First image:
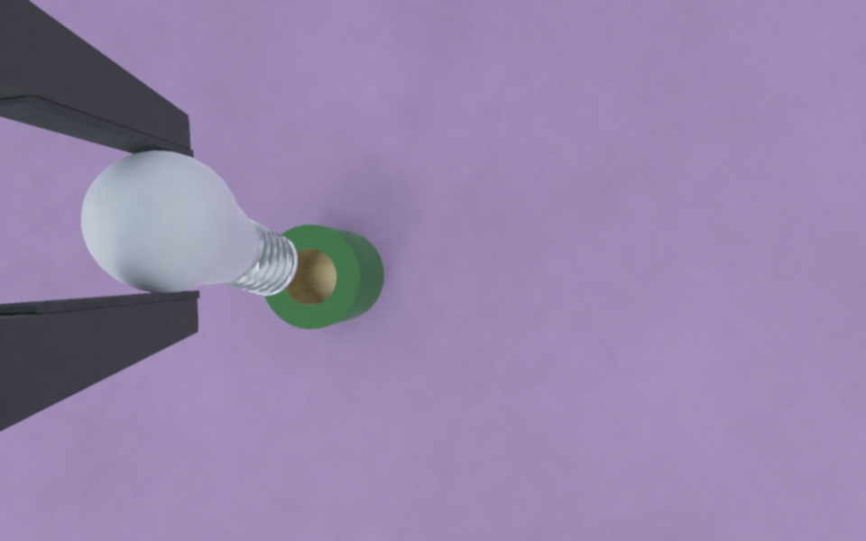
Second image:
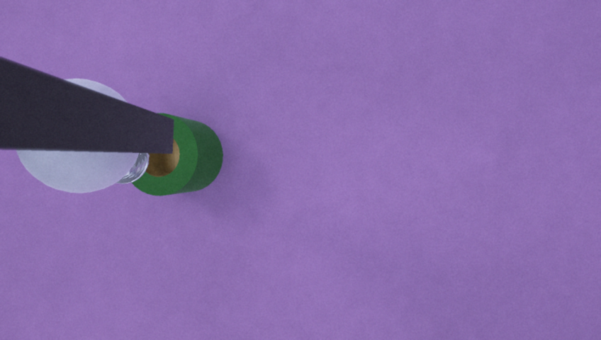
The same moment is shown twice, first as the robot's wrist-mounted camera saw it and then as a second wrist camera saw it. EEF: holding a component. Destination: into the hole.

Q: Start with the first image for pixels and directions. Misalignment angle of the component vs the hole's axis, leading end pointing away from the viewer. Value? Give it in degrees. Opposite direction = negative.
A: -10
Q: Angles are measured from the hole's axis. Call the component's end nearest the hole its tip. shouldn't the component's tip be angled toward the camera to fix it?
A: no
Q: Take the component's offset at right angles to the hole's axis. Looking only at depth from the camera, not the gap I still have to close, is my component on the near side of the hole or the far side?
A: It's on the near side.
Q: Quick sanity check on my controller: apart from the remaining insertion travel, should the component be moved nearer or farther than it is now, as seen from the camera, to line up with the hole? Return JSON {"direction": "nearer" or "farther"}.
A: {"direction": "farther"}
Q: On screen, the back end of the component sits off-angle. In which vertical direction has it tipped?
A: Up
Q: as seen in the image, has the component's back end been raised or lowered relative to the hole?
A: it's been raised.
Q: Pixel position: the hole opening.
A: (309, 276)
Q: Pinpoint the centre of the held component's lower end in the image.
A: (272, 265)
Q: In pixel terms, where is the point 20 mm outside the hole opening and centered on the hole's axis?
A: (273, 278)
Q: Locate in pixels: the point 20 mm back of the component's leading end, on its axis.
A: (205, 238)
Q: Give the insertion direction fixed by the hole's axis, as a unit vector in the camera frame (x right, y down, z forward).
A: [0.18, -0.01, 0.98]
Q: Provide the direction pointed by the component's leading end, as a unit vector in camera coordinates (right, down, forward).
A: [0.35, 0.24, 0.91]
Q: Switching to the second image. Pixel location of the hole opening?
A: (158, 154)
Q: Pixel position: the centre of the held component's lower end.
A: (124, 159)
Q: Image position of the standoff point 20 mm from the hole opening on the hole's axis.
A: (123, 152)
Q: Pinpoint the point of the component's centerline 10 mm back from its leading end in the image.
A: (111, 153)
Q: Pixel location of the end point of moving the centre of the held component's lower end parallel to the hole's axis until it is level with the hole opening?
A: (166, 160)
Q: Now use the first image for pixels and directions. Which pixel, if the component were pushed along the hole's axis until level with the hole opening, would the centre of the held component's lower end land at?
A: (316, 265)
